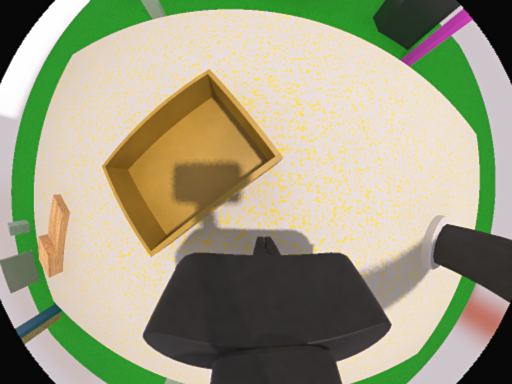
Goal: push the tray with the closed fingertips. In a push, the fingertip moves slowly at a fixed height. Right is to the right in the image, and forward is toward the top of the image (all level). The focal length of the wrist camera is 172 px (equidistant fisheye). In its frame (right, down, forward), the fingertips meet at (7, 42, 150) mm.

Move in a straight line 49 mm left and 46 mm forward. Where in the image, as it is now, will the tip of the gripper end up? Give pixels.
(209, 187)

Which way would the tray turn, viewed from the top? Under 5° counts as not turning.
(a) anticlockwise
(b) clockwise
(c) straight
c
